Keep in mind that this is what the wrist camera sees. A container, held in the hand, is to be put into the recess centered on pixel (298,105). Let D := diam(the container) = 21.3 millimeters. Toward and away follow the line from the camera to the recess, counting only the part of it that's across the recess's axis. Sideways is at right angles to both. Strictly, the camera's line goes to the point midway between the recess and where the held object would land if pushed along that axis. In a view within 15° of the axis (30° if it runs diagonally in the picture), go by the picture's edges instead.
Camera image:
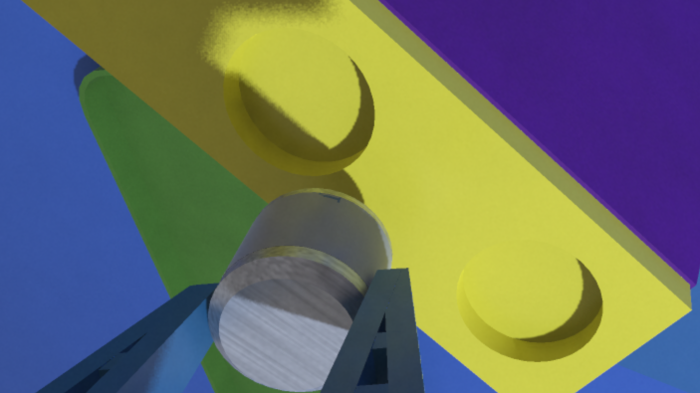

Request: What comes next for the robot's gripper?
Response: Swing the container's rear end 7° left and 7° away from the camera, pivoting on its leading end. Shift the container 16 mm left and 11 mm toward the camera. Then push it straight in.
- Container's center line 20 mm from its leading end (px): [293, 324]
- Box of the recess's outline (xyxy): [223, 28, 374, 175]
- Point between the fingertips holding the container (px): [301, 293]
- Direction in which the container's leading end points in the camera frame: [0.00, -0.42, 0.91]
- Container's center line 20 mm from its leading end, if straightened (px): [268, 325]
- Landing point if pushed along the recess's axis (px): [343, 216]
